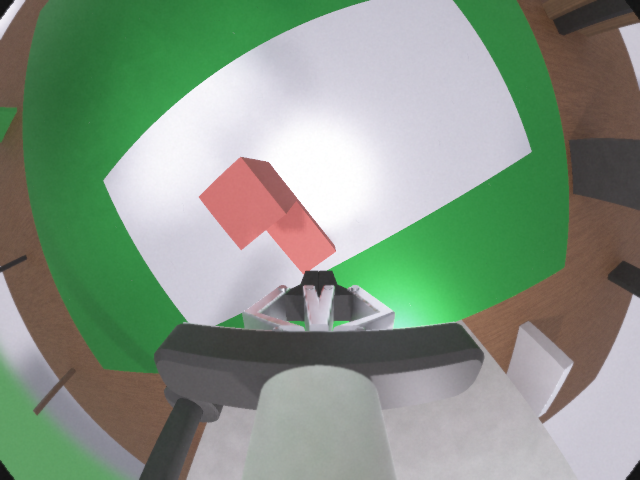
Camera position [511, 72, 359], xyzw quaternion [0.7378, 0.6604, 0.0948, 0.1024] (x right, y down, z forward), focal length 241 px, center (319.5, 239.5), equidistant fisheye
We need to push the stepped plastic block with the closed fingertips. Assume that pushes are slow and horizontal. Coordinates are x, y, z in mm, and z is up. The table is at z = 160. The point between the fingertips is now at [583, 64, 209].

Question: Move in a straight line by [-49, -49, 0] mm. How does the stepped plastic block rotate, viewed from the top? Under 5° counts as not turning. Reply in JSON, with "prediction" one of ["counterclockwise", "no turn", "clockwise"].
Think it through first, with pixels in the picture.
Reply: The push goes from [318, 282] to [235, 221].
In the picture, it goes mostly left.
The center of mass is at [267, 207]. Projected to the push's height, it's at [261, 211].
The push's line passes below the center of mass.
Pushing left, below the center of mass, turns it clockwise.
Answer: {"prediction": "clockwise"}
